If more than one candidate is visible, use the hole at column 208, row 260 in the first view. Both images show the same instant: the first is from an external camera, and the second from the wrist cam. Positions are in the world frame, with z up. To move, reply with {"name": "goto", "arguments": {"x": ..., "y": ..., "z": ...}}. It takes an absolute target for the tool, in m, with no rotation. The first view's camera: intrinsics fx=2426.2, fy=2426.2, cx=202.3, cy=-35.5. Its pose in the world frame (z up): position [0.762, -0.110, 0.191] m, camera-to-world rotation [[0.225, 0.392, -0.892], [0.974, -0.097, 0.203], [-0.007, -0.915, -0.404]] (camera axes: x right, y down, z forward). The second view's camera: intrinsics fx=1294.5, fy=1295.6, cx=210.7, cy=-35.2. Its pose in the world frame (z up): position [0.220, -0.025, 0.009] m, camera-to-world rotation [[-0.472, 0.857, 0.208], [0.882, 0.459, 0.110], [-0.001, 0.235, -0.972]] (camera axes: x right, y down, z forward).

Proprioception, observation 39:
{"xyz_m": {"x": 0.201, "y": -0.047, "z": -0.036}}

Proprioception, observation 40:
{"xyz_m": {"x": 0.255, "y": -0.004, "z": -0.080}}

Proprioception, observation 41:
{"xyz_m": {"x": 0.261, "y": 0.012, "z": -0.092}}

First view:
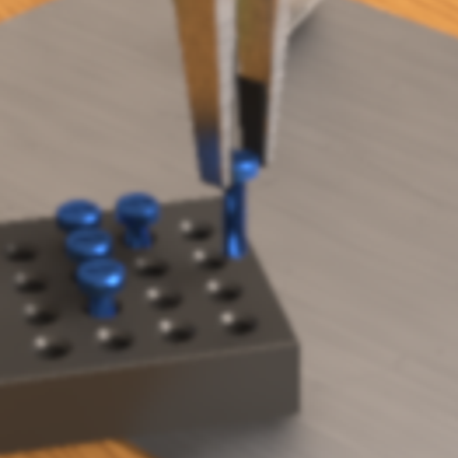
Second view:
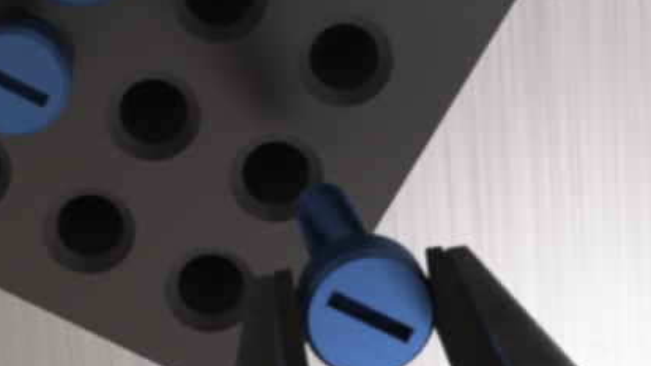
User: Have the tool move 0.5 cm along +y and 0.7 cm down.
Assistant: {"name": "goto", "arguments": {"x": 0.261, "y": 0.017, "z": -0.099}}
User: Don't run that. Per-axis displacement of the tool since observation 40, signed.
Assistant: {"x": 0.006, "y": 0.016, "z": -0.012}
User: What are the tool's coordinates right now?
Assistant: {"x": 0.261, "y": 0.012, "z": -0.092}
